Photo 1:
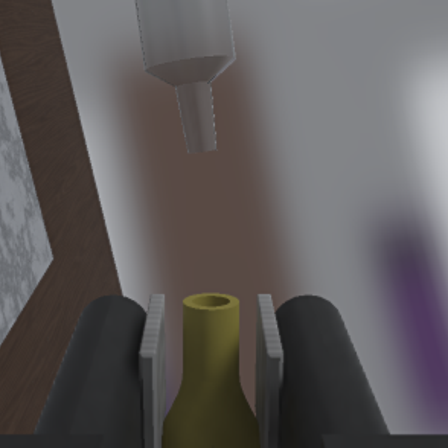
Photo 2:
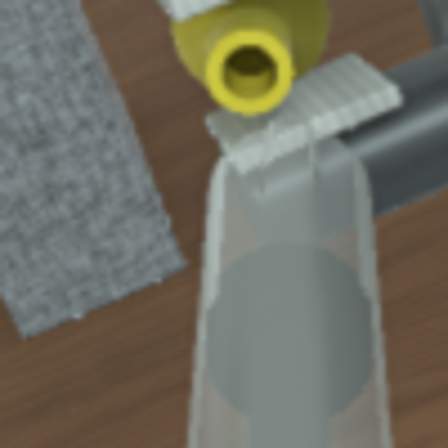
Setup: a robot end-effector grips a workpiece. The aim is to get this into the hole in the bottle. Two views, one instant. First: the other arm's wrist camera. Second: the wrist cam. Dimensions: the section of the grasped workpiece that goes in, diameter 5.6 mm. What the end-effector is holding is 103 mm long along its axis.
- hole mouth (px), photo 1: [211, 301]
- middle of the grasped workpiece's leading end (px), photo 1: [202, 151]
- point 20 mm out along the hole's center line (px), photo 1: [211, 177]
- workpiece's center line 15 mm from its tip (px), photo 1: [188, 55]
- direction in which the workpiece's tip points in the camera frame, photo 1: [0.14, 0.99, -0.02]
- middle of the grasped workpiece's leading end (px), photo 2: [289, 134]
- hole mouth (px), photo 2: [249, 72]
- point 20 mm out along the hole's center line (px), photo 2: [248, 121]
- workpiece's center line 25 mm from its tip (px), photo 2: [289, 261]
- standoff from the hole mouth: 24.4 mm
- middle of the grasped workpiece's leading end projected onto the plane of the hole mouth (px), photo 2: [286, 72]
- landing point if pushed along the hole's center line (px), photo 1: [201, 307]
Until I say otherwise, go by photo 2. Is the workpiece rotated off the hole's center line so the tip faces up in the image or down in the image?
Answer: up
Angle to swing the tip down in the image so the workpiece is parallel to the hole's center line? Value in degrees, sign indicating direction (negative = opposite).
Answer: 9
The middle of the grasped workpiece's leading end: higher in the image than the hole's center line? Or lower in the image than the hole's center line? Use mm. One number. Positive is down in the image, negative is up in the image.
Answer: 0.0
